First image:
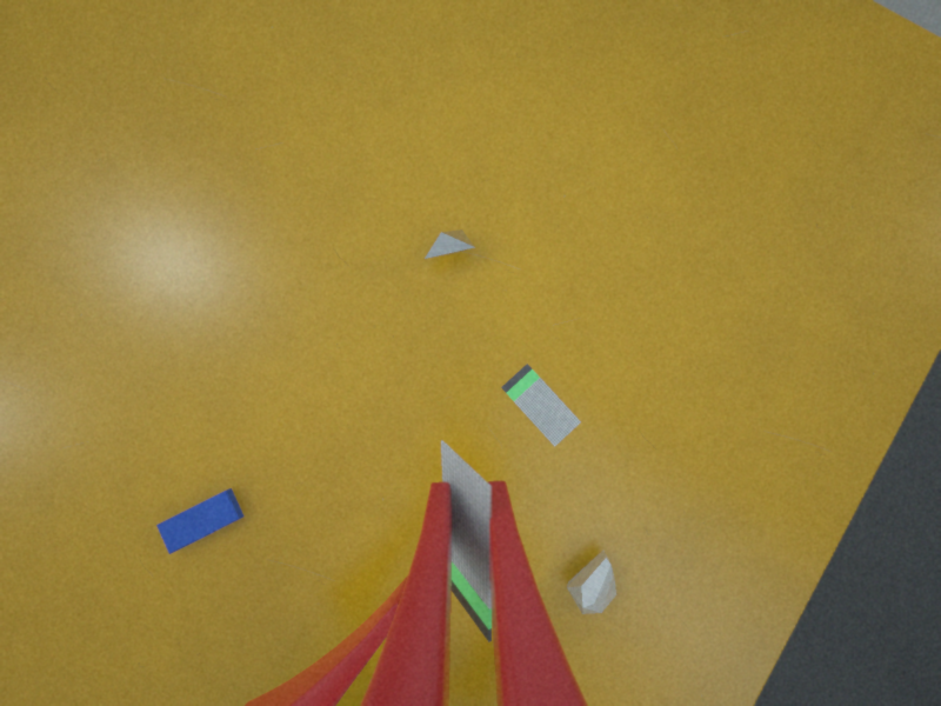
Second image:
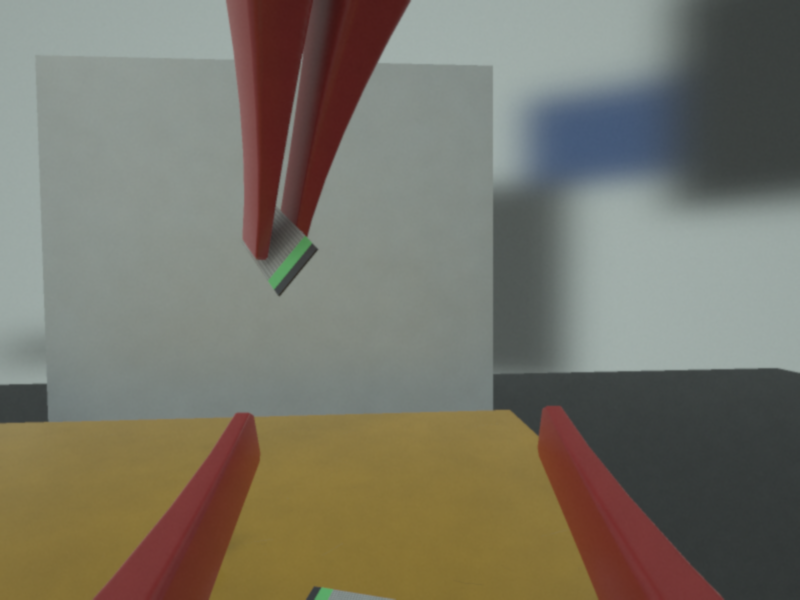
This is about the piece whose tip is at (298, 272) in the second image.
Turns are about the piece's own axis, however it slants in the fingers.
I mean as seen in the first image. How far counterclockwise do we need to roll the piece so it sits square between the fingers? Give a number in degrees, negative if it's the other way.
-31

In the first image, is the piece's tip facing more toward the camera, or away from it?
Away

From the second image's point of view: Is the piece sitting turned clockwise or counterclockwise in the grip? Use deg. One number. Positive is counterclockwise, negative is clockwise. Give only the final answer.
-31

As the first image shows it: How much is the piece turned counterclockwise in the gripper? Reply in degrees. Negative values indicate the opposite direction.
31

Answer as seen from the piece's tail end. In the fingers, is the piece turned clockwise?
No
